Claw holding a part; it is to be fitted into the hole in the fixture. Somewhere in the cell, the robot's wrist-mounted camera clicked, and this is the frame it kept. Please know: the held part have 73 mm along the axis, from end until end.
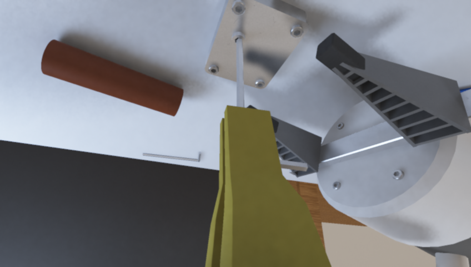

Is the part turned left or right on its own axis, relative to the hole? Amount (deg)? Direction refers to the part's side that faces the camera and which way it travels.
Unclear from this view: somewhere between 30 degrees left and 13 degrees right. A closer look or another angle would help.
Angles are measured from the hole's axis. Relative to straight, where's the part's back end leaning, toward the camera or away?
It's leaning toward the camera.
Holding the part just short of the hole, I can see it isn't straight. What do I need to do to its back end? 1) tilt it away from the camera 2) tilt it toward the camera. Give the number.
1
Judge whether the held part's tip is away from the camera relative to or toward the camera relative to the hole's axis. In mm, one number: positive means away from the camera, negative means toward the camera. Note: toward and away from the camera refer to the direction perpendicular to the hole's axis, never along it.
-0.4
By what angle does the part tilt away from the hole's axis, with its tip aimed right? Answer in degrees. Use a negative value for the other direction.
-2
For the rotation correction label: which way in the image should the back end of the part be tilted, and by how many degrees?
Left, 2°
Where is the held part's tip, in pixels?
(239, 40)
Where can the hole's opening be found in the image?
(238, 40)
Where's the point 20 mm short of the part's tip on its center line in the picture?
(239, 64)
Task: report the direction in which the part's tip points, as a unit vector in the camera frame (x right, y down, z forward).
[0.00, -0.82, 0.57]
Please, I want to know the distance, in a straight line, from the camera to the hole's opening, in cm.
12.8 cm
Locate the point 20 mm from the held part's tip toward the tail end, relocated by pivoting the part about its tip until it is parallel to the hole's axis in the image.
(238, 67)
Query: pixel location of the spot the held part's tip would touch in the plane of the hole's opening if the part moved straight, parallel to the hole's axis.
(239, 40)
